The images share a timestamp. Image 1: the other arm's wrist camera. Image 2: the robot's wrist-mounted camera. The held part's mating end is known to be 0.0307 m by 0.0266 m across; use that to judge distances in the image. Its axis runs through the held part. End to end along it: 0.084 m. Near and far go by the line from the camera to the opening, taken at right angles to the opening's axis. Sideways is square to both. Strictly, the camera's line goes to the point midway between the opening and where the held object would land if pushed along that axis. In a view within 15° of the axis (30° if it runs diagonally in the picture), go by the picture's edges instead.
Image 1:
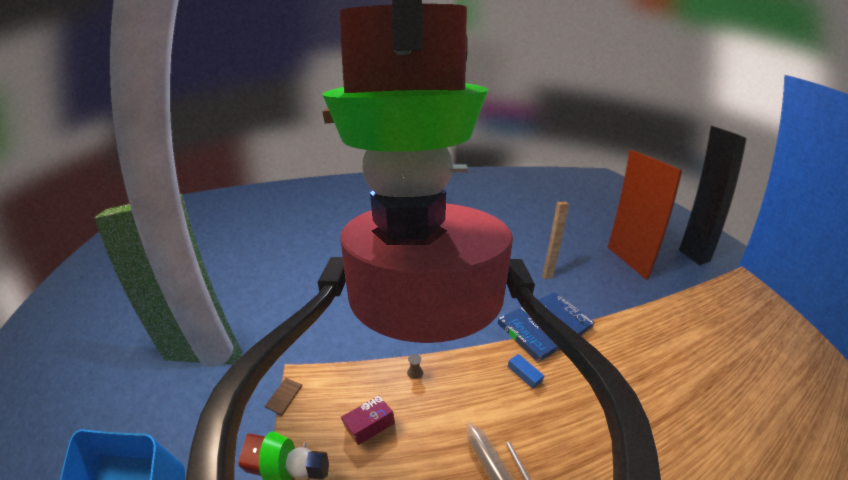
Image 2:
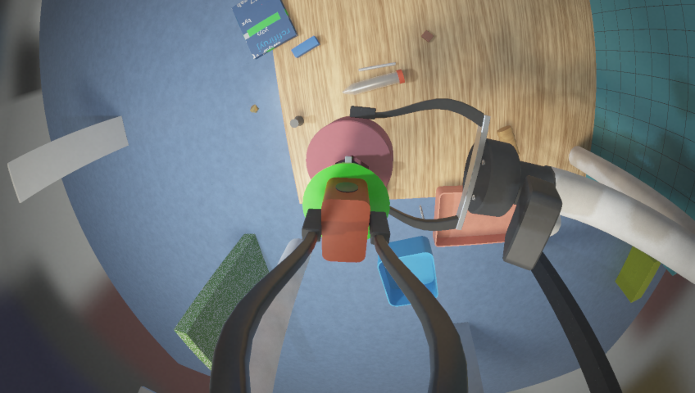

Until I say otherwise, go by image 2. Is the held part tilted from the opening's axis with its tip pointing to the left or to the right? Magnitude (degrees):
9° left
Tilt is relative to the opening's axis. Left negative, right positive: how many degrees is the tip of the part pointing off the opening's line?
-9°
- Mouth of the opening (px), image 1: (409, 230)
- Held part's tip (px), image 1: (409, 222)
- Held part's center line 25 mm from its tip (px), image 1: (407, 167)
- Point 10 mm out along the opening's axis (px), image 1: (408, 208)
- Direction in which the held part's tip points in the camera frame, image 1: [0.00, 0.83, 0.55]
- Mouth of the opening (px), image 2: (351, 173)
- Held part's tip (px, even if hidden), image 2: (347, 174)
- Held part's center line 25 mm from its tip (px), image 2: (347, 187)
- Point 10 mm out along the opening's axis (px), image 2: (349, 177)
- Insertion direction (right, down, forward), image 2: [0.18, -0.41, 0.89]
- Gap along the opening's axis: 0.26 cm
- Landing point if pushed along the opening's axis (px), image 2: (348, 173)
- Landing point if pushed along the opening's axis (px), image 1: (409, 228)
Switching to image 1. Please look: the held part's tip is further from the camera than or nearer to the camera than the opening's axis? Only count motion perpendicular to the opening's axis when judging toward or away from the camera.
Further
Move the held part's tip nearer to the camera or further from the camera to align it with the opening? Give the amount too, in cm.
0.26 cm nearer
